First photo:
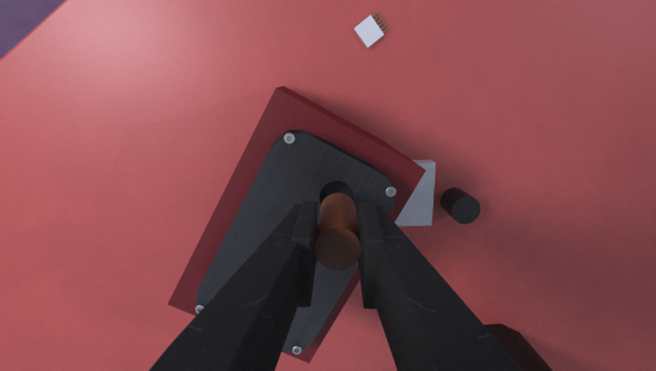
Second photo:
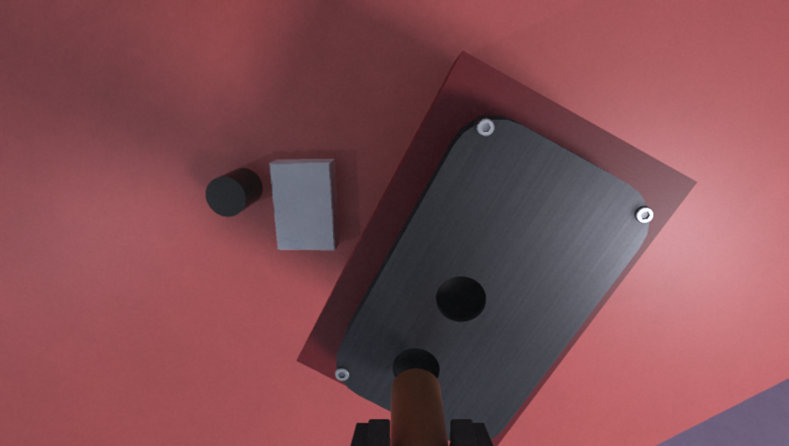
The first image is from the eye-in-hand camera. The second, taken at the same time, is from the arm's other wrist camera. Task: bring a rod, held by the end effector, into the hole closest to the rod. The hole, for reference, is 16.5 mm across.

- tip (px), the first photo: [338, 209]
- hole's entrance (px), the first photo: [336, 197]
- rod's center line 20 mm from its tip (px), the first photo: [337, 225]
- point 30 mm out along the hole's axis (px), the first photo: [343, 217]
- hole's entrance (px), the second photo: [416, 369]
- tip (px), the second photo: [415, 389]
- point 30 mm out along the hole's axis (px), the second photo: [410, 428]
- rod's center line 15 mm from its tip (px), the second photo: [417, 421]
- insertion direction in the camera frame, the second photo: [0.09, -0.29, 0.95]
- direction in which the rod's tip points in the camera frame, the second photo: [0.00, -0.30, 0.95]
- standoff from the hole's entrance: 14.0 mm
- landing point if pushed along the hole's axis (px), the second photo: [417, 365]
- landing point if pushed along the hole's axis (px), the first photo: [335, 200]
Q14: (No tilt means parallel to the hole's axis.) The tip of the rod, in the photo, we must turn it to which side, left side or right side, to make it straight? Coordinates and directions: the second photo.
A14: right
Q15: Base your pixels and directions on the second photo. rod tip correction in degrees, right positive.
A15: 5.3
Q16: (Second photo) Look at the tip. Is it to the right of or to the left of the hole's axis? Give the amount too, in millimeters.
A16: right, 0.4 mm
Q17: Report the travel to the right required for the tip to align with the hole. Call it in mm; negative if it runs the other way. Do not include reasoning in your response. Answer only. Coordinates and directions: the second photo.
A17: -0.4
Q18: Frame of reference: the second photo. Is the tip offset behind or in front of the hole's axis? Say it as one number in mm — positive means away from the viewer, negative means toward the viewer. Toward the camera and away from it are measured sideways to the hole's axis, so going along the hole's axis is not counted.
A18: -1.7
